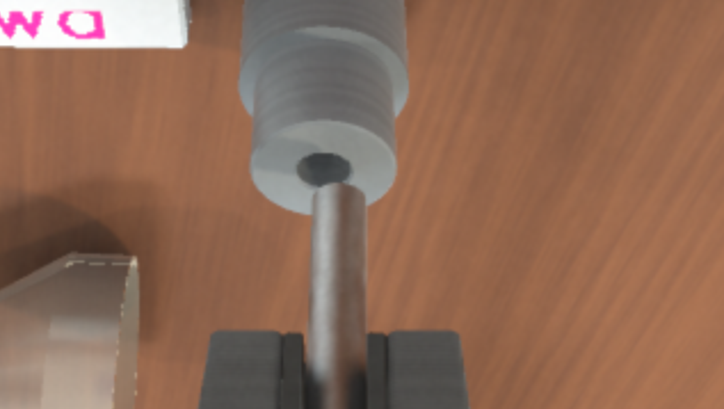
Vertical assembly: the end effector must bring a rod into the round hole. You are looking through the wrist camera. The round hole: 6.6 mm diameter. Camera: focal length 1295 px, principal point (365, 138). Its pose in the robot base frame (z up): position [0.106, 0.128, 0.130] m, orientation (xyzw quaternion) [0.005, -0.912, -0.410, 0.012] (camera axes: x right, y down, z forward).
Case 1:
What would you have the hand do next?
Shift the rod 1.9 mm left and 1.4 mm farther from the camera. Then guide it straight in.
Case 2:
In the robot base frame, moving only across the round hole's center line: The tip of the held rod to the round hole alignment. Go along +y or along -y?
+y
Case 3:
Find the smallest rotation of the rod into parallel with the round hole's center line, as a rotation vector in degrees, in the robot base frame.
[-1, -1, 0]
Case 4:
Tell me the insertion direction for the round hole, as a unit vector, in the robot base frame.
[0.00, 0.00, -1.00]
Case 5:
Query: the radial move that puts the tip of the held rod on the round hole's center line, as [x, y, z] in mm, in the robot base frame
[1.9, 1.4, 0.0]
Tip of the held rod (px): (339, 200)
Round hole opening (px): (323, 172)
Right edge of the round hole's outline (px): (350, 172)
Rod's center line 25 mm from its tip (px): (335, 385)
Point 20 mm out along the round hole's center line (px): (322, 310)
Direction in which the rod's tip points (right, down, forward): [0.00, -0.74, 0.67]
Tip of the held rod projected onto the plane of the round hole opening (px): (338, 165)
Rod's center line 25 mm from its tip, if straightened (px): (340, 387)
